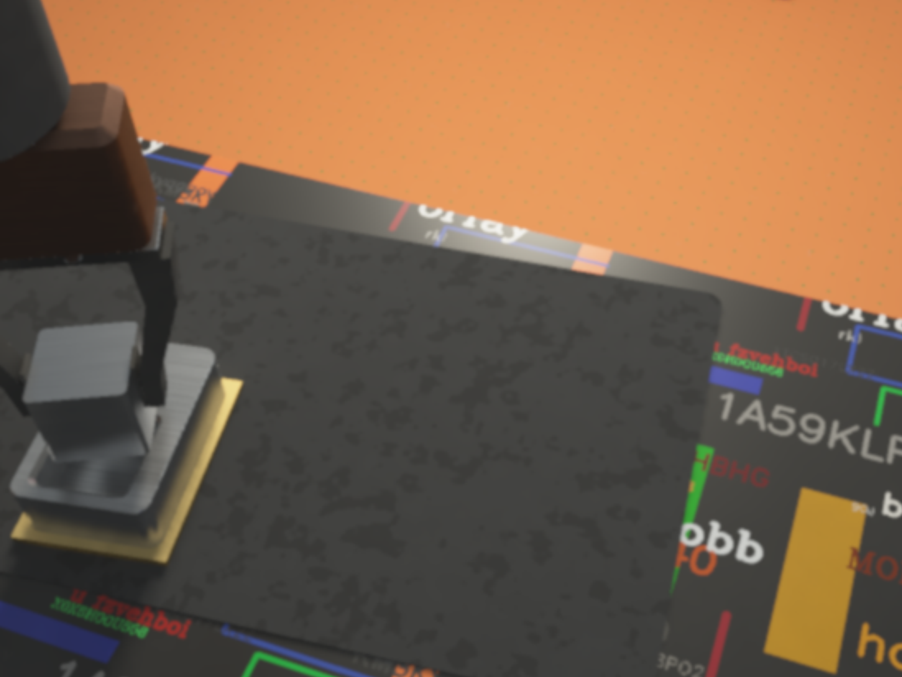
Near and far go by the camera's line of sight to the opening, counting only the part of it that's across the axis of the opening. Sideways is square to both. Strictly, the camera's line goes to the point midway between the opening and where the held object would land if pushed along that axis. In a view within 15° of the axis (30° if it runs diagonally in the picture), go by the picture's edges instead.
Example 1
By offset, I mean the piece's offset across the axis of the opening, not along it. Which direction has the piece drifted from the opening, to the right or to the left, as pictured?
It has drifted to the right.
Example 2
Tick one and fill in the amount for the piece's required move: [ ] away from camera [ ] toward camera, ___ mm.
Toward camera, 3 mm
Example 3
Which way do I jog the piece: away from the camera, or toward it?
toward
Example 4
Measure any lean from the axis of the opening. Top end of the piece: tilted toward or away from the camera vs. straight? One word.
away
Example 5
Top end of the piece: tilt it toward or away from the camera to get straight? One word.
toward
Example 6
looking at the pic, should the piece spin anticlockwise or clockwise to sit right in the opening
clockwise
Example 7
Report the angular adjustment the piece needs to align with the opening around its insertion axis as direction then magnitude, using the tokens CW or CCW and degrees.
CW 15.7
